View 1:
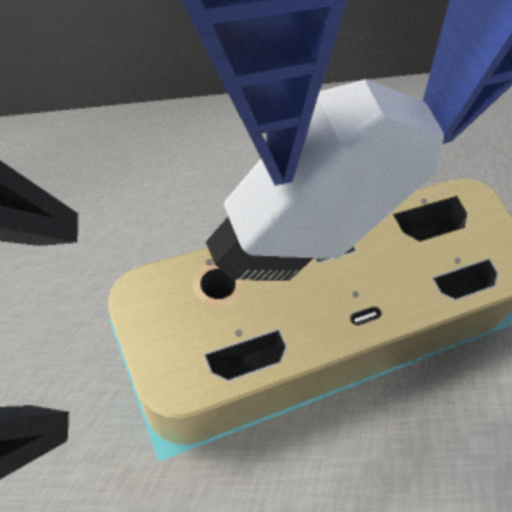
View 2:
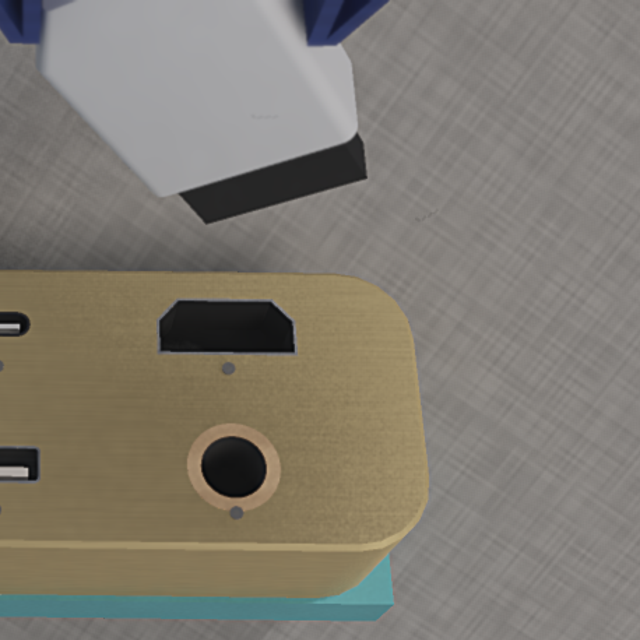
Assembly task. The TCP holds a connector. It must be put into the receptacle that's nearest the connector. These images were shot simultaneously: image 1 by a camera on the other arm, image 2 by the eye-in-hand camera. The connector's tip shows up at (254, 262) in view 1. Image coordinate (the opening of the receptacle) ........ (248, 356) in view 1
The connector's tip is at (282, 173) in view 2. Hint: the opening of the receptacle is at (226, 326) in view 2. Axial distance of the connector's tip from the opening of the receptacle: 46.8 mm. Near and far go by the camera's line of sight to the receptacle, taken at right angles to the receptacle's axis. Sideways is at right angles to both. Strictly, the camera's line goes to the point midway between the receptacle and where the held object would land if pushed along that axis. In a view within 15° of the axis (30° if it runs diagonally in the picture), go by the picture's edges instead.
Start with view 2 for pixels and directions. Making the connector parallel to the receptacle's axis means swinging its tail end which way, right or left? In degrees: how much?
right, 30.3°

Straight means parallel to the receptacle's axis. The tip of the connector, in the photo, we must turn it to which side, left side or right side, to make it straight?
left

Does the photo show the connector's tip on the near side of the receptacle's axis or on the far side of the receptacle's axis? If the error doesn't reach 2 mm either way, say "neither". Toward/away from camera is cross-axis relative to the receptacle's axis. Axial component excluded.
neither
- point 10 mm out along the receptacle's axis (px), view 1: (249, 341)
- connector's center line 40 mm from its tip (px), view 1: (389, 126)
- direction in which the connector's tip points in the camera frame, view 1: [-0.65, 0.49, 0.58]
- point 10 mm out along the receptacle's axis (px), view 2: (236, 297)
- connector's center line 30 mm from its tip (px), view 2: (178, 35)
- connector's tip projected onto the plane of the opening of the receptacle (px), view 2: (225, 335)
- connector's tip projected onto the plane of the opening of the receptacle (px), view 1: (246, 351)
